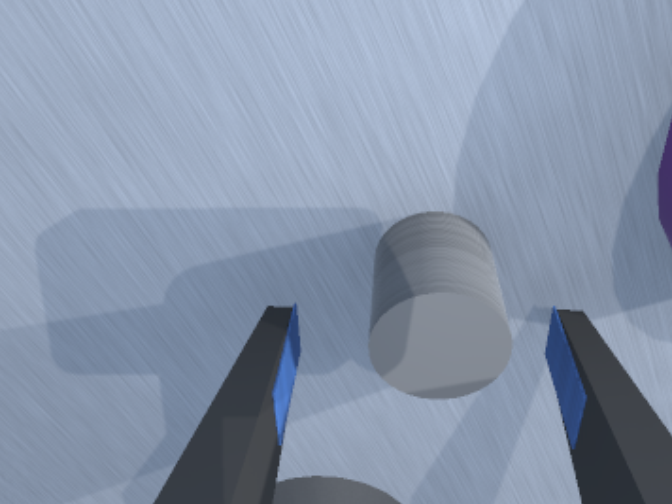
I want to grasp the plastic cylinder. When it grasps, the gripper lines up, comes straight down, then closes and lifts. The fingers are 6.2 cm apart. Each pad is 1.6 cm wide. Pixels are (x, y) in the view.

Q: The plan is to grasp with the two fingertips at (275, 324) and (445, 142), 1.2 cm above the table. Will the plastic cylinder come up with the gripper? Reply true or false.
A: false
